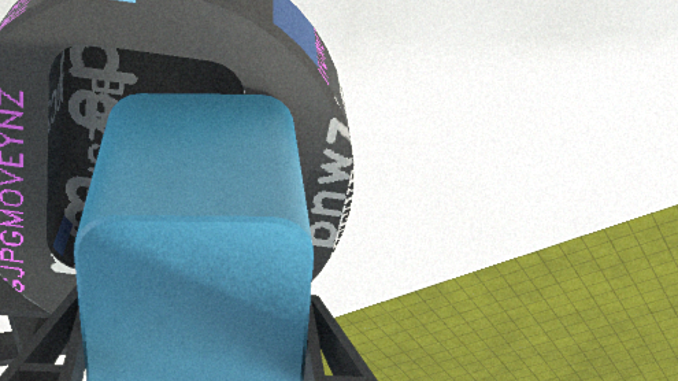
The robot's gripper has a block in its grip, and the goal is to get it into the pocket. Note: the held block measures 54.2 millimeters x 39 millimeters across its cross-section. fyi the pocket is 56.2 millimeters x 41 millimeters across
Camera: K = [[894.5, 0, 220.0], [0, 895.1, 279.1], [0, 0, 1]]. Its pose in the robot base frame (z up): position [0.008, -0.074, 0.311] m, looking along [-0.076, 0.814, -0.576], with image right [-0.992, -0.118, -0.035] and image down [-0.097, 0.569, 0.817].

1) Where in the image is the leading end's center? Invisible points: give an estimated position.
[201, 208]
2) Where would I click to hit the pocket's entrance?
[140, 174]
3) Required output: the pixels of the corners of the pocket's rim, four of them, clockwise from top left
[49, 38], [250, 66], [216, 288], [45, 265]
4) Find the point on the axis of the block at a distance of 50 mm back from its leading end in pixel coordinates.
[194, 347]
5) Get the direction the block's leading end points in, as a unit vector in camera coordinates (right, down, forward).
[0.00, -0.56, 0.83]
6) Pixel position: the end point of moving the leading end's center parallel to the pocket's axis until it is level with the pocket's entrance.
[201, 202]
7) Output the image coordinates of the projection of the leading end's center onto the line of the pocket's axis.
[138, 179]
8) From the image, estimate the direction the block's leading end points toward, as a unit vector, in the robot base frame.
[-0.01, 0.36, -0.93]
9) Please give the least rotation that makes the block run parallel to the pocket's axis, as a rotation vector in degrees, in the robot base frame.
[-2, 2, 1]
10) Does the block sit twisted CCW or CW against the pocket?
It sits twisted 7° CCW.
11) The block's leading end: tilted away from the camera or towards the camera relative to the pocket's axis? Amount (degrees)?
away, 2°
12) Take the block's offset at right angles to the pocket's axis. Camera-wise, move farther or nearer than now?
Nearer
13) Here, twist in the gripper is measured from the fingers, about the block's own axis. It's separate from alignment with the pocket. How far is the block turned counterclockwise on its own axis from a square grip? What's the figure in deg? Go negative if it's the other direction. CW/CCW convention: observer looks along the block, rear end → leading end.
2
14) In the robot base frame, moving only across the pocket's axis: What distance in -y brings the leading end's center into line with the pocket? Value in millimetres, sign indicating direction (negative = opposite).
5
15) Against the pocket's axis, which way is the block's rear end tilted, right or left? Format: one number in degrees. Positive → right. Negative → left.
2
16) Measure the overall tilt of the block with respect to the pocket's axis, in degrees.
3°
